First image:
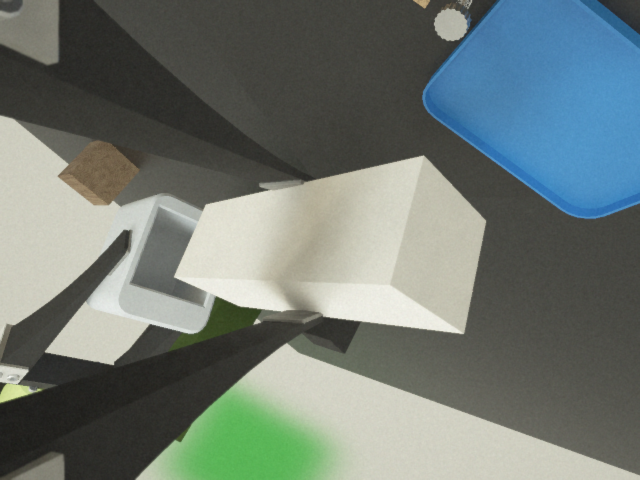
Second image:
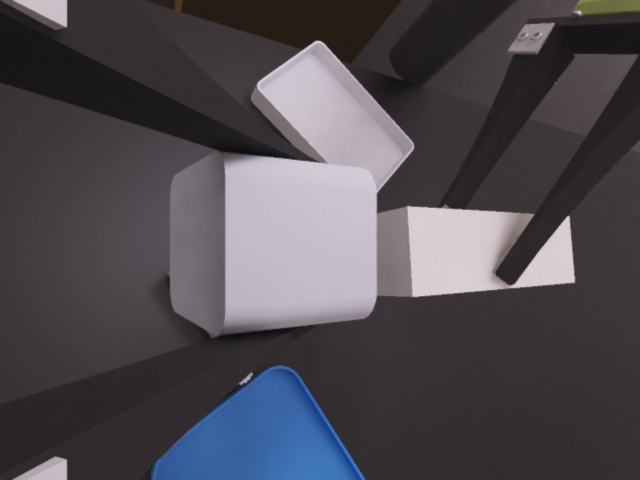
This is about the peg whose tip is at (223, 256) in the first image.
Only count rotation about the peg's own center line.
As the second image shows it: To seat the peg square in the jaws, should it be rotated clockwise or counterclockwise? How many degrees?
clockwise, 26.2 degrees

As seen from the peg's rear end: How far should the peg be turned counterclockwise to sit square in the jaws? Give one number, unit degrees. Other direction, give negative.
+26.2

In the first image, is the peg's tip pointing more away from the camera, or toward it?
away
